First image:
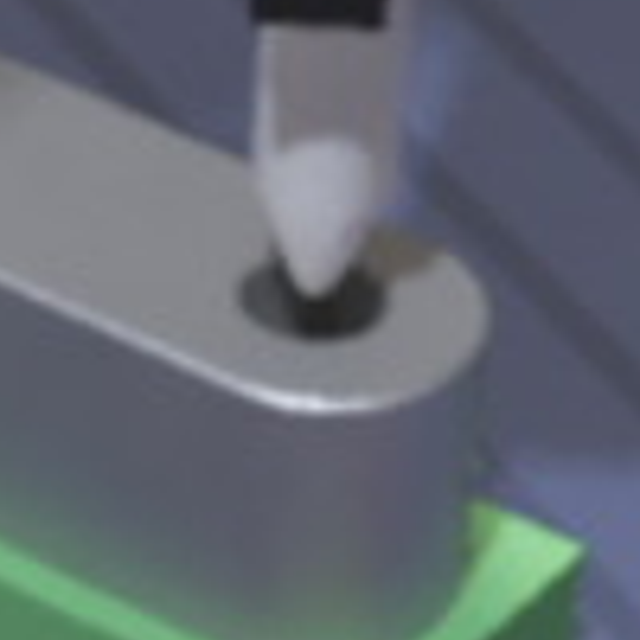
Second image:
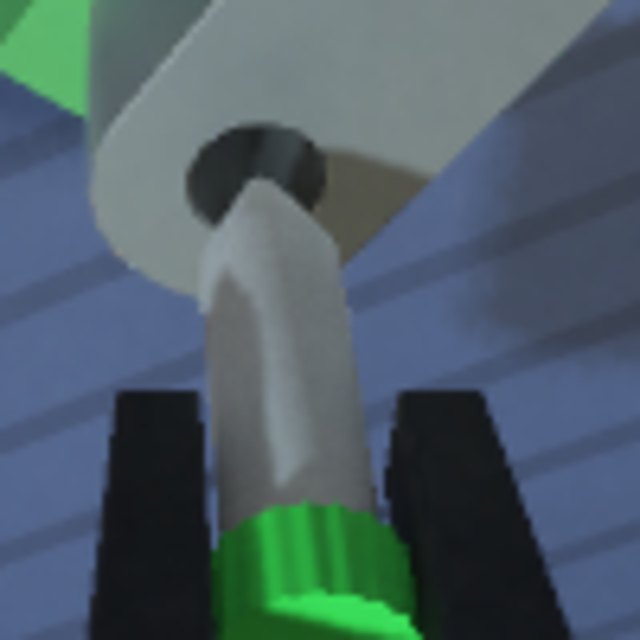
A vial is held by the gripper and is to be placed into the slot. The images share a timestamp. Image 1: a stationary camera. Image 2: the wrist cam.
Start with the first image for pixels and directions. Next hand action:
It's lined up and straight, so slide it straight in.
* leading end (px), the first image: (314, 283)
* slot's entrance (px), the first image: (313, 295)
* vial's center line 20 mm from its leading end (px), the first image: (331, 77)
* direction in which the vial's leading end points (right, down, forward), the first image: [-0.03, 0.82, 0.57]
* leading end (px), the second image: (260, 190)
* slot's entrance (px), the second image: (258, 183)
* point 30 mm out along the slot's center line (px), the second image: (285, 422)
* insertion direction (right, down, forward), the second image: [0.00, -0.70, 0.72]
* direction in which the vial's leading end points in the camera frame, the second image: [0.00, -0.70, 0.72]
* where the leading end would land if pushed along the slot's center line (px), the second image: (259, 183)
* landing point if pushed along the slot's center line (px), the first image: (313, 294)
